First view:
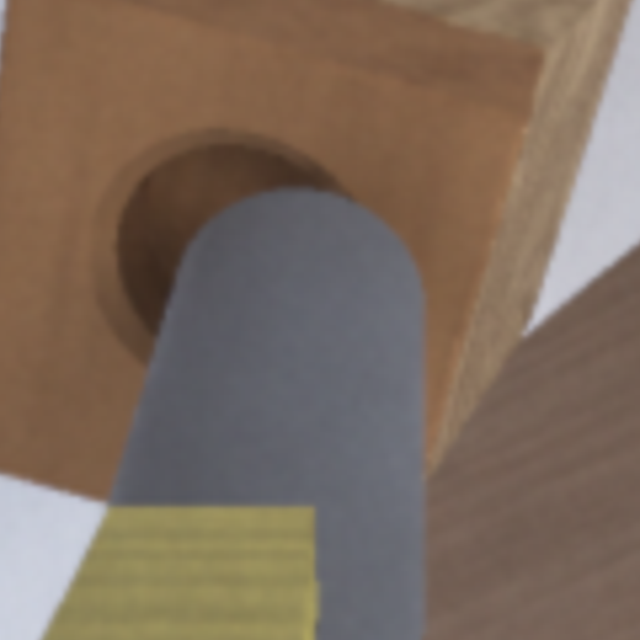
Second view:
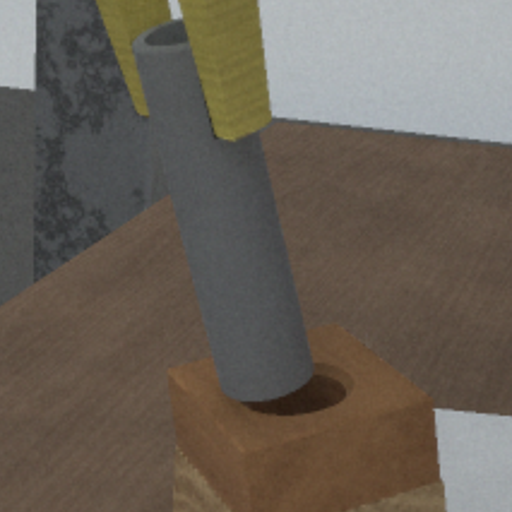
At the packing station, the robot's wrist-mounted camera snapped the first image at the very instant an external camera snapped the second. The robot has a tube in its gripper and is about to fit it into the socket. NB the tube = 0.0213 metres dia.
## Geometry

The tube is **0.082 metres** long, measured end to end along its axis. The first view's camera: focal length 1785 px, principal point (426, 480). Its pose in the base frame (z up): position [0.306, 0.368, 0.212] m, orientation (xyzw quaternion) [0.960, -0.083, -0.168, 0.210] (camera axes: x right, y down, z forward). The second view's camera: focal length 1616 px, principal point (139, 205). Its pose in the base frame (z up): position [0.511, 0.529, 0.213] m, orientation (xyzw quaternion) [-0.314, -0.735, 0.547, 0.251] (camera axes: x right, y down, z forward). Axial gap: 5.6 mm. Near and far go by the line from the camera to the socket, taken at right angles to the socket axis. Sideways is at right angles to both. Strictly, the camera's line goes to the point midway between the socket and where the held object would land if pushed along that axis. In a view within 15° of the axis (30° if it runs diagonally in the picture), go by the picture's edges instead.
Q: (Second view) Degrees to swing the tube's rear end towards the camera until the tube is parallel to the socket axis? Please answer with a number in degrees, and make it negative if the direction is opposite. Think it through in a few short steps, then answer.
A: If it were straight, the tube would be seen about 64° from end-on
It's seen about 61° from end-on
Its rear end leans 64 - 61 = 3° closer to the camera, so its tip points farther from the camera
So: -3
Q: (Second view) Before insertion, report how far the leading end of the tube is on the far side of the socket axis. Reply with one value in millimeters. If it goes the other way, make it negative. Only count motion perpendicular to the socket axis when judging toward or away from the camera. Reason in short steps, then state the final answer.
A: The second view: tip at (267, 375), socket at (295, 388)
The first view: tip at (299, 307), socket at (232, 272)
Let g be the gap along the axis, d the offset away from the second view's camera, and s the offset to the right in the second view
s ≈ -6.0 mm
In the second view it looks 3.4 mm out along the axis: 0.9 g + 0.44 d = 3.4
In the first view it looks -0.2 mm out along the axis: 0.44 g + 0.89 d - 0.08 s = -0.2
Solving: g = 5.5 mm, d = -3.5 mm
So: -3.5
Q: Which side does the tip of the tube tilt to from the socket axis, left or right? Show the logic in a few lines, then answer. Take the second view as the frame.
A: Tip at (267, 375)
50 mm back along its center line: (216, 172)
If it were straight, that would be at (240, 163)
The difference has a component of 24.1 px left
At about 4.74 px/mm, that's 24.1 / 4.74 = 5.1 mm
Its rear end leans asin(5.1 / 50) = 6° that way, so its tip points right
So: right
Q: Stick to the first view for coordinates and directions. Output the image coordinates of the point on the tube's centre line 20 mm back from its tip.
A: (283, 415)
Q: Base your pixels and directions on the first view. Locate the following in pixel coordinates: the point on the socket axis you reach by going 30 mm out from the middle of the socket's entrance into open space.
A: (146, 429)
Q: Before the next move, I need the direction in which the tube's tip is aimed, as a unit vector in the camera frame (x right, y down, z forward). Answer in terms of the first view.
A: [0.00, -0.50, 0.87]
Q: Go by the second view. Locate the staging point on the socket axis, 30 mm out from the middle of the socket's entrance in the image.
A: (280, 265)
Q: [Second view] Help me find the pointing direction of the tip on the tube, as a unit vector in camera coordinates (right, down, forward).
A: [0.24, 0.89, 0.38]
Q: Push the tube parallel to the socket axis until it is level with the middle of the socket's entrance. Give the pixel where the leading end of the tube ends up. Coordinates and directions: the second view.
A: (269, 398)
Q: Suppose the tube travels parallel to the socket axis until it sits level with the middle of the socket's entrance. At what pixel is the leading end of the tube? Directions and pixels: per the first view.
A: (311, 281)
